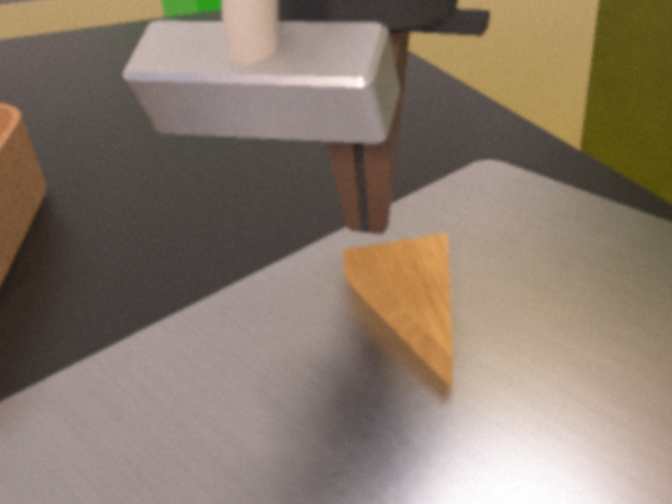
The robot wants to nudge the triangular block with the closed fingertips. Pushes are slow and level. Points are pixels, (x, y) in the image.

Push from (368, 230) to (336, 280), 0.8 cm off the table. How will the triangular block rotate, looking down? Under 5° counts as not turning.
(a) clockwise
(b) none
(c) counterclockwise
c
